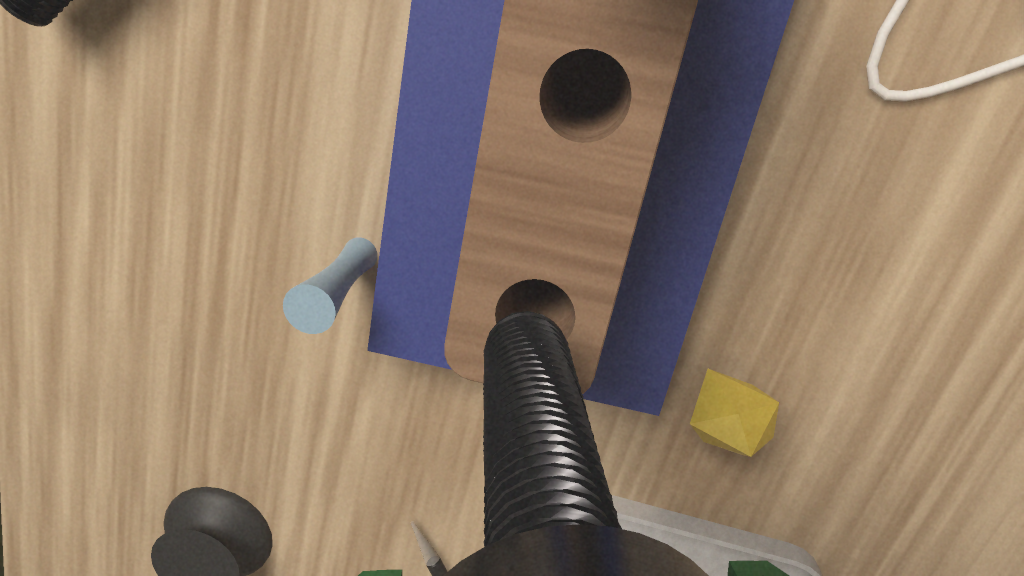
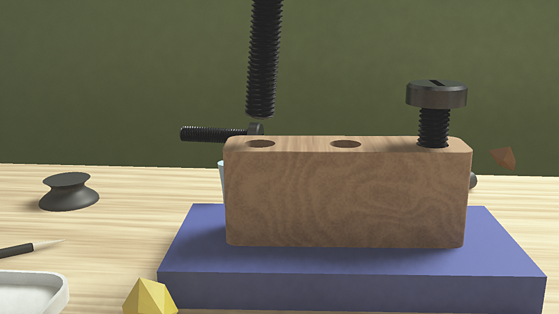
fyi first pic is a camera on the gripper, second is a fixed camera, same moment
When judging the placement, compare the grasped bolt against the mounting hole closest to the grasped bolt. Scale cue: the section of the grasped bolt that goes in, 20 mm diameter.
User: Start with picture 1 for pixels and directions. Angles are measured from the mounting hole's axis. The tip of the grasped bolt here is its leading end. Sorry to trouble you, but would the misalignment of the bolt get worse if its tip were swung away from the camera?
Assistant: Yes

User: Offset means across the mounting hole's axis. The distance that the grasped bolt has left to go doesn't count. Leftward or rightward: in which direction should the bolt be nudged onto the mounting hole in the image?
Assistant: Rightward

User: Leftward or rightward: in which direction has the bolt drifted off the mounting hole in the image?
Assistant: Leftward

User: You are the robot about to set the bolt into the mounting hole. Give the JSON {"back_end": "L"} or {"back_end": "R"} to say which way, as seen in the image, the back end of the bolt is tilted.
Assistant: {"back_end": "R"}

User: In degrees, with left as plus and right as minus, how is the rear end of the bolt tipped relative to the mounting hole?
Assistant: -7°
